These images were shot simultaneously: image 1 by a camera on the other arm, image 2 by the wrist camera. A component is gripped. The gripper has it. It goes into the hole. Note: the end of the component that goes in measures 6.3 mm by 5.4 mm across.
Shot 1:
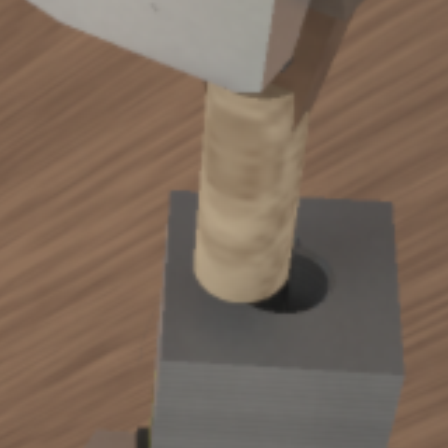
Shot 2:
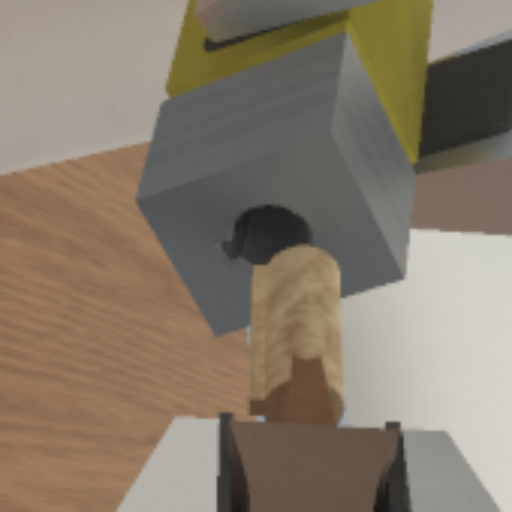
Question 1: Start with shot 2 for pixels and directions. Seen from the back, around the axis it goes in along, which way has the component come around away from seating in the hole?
Clockwise

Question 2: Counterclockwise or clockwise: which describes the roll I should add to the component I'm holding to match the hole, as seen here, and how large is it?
Counterclockwise, 29.0°.

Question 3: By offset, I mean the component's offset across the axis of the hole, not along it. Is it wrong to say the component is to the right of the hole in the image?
No

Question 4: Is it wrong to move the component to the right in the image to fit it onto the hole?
Yes

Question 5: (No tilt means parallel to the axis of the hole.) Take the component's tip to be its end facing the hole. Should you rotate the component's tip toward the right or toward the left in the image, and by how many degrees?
Toward the right, 5.7°

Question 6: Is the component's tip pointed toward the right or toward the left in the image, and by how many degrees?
Toward the left, 5.7°

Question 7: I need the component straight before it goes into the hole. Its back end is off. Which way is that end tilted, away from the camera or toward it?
Toward the camera.

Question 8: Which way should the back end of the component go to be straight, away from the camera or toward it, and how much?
Away from the camera, 1.8 degrees.

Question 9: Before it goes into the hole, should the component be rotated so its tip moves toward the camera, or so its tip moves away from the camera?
It should be rotated so its tip moves toward the camera.

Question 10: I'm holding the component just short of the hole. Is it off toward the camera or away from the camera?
It's off away from the camera.

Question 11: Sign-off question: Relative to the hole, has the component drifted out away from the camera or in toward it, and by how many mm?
Out away from the camera, 1 mm
